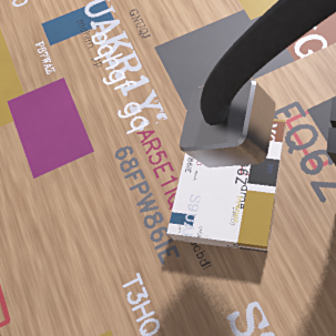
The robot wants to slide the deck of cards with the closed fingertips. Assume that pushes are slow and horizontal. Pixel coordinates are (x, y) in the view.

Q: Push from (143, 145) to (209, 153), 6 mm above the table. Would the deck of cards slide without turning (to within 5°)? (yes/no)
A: no

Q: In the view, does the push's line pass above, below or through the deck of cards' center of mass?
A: Above it

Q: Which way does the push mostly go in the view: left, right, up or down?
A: right
